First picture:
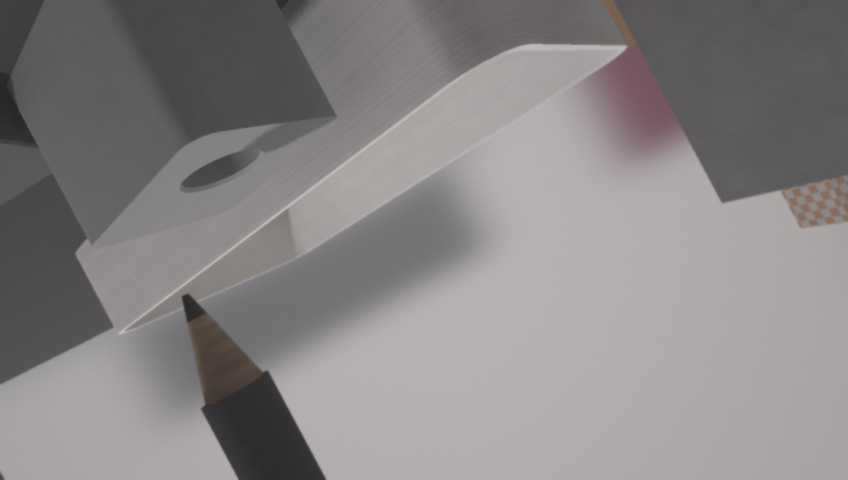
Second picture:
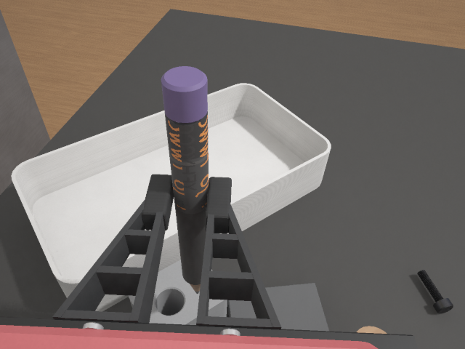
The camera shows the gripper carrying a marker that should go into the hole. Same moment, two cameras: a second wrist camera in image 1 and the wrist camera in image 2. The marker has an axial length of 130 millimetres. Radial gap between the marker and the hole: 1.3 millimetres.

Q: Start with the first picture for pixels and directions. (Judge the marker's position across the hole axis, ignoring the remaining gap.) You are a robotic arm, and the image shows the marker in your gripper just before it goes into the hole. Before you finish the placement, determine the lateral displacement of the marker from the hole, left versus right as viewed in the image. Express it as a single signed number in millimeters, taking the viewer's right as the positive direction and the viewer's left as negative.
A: -17.1 mm

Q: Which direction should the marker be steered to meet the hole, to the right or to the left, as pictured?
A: It should be steered to the right.
